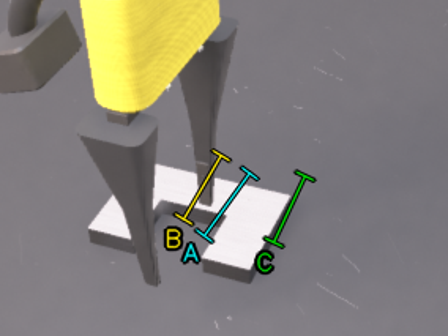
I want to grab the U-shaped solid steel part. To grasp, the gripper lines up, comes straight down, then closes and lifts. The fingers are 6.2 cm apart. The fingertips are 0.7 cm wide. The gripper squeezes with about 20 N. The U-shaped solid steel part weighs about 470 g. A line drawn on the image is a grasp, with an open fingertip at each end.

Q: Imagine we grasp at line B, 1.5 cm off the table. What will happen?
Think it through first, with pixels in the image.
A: Open fingertips: (183, 219) and (221, 155)
Way in: clear.
Between the pads: nothing. They close 0.3 cm short of it.
Answer: The fingers miss it, and close on air.
